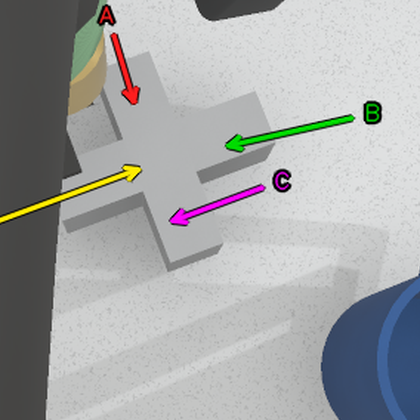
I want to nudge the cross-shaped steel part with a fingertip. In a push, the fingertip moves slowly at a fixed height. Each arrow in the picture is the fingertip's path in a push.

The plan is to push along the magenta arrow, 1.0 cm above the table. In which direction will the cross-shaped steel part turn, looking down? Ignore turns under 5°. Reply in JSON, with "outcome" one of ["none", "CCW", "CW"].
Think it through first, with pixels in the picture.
The push goes from (262, 187) to (172, 220).
In the picture, it goes mostly left.
The center of mass is at (158, 164).
The push's line passes below the center of mass.
Pushing left, below the center of mass, turns it clockwise.
Answer: {"outcome": "CW"}
